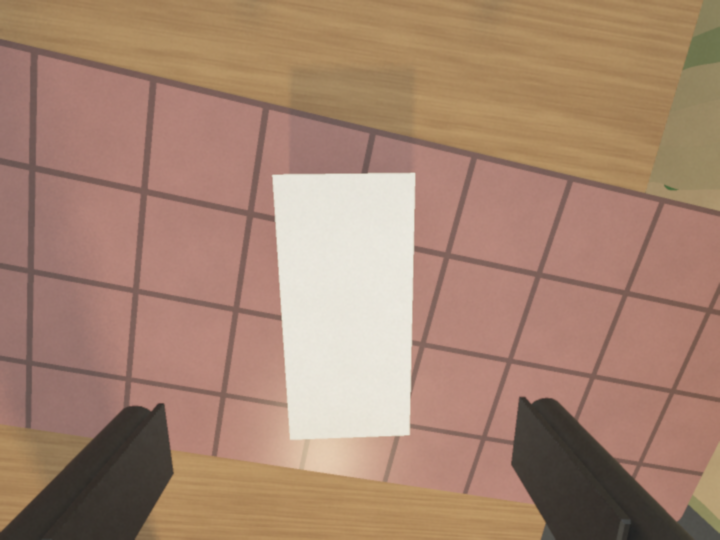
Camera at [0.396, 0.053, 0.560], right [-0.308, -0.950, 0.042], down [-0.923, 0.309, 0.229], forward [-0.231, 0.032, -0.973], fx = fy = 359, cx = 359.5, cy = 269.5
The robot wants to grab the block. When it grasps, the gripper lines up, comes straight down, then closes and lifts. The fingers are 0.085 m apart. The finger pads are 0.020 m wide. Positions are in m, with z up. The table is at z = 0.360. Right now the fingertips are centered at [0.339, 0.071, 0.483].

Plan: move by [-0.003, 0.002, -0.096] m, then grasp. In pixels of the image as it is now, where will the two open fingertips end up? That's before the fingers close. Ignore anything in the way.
[257, 313] and [424, 312]

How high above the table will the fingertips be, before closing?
0.027 m

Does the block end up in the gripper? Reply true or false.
true
